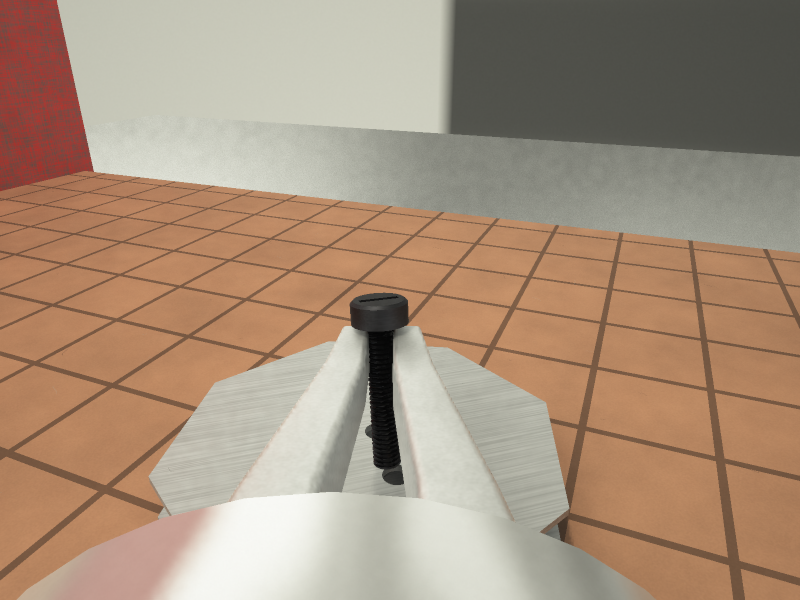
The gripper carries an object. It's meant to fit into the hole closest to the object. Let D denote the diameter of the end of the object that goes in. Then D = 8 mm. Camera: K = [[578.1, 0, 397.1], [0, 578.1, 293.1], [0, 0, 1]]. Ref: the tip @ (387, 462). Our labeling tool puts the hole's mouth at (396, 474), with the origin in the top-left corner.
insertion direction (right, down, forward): [0.00, 0.91, 0.41]
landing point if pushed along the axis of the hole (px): (387, 485)

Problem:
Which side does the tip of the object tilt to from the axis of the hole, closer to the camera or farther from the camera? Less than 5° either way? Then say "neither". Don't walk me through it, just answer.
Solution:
closer
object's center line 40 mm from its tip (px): (380, 326)
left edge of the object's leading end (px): (373, 463)
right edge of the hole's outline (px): (411, 474)
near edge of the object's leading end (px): (387, 470)

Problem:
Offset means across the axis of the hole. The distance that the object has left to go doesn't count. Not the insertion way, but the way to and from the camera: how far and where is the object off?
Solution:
4.6 mm too close to the camera
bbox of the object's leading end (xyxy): [373, 455, 400, 470]

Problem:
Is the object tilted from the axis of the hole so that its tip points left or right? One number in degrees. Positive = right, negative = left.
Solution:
2

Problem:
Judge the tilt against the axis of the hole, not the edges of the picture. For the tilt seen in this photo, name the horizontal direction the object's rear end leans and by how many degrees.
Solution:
Left, 2°

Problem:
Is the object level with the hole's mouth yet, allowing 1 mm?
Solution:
no
